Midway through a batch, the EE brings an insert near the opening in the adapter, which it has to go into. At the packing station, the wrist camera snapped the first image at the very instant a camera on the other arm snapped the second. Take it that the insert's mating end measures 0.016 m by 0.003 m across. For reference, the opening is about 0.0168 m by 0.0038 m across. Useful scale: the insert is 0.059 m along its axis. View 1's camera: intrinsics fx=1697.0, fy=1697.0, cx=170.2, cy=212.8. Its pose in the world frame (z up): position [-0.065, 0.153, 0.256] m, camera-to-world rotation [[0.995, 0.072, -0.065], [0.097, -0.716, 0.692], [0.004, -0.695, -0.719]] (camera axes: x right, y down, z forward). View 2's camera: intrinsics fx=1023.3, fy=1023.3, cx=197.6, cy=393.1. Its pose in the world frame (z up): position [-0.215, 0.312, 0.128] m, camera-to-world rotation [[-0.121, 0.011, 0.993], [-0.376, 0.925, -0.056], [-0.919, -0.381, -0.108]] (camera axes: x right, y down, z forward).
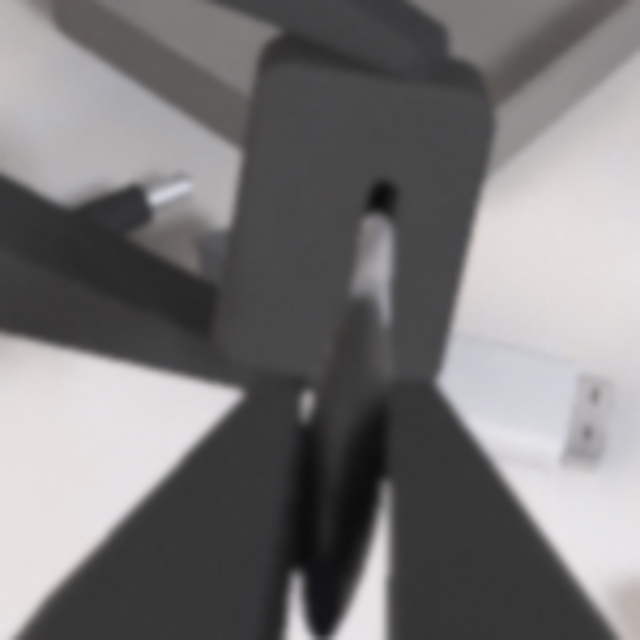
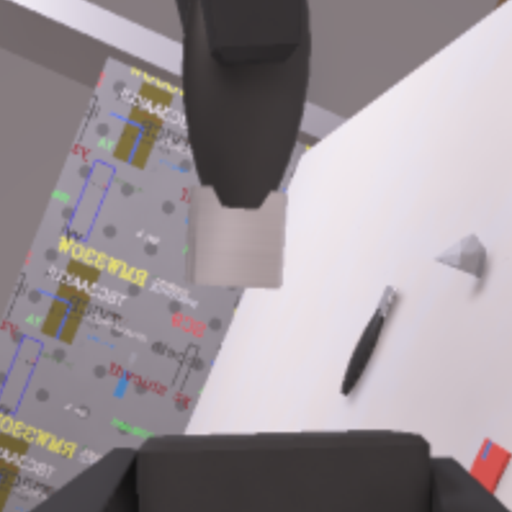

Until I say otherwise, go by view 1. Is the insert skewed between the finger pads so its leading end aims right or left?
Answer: Right
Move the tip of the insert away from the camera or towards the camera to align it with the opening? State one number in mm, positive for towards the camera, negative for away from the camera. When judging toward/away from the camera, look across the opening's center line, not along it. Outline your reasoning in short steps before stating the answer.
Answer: View 1: leading end at (376, 275), opening at (374, 241)
View 2: leading end at (233, 286), opening at (272, 434)
Let g be the gap along the axis, d the offset away from view 1's camera, and s the offset to the right in view 1
s ≈ 0.1 mm
In view 1 it looks 3.8 mm out along the axis: 0.39 g + 0.92 d = 3.8
In view 2 it looks 23.7 mm out along the axis: 1.0 g + 0.01 d + 0.03 s = 23.7
Solving: g = 23.8 mm, d = -5.9 mm
Answer: -5.9
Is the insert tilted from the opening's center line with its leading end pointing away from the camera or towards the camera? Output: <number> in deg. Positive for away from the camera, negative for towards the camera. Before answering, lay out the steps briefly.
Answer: Leading end at (376, 275)
50 mm back along its center line: (332, 536)
If it were straight, that would be at (391, 508)
The difference has a component of 28.1 px away from the camera
At about 9.81 px/mm, that's 28.1 / 9.81 = 2.9 mm
Its back end leans asin(2.9 / 50) = 3° that way, so its leading end points towards the camera
Answer: -3
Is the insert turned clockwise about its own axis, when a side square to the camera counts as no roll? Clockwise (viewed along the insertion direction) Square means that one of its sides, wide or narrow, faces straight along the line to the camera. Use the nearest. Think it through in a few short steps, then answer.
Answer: Across its leading end, its midline runs from (364, 274) to (389, 275)
Square to the camera, that would run from (364, 272) to (389, 277)
So it's rolled about 8° counterclockwise
Answer: No
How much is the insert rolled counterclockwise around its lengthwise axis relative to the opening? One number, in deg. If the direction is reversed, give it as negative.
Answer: 10
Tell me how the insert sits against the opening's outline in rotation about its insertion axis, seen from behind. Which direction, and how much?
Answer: Counterclockwise, 10 degrees
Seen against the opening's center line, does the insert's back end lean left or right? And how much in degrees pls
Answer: Left, 6°
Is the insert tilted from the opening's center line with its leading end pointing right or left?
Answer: Right
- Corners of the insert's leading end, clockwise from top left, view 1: (364, 215), (389, 216), (388, 332), (364, 331)
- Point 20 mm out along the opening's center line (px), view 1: (378, 307)
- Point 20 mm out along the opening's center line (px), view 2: (269, 310)
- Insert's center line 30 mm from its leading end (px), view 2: (244, 95)
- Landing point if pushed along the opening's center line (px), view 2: (237, 435)
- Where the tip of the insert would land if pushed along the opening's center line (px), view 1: (372, 198)
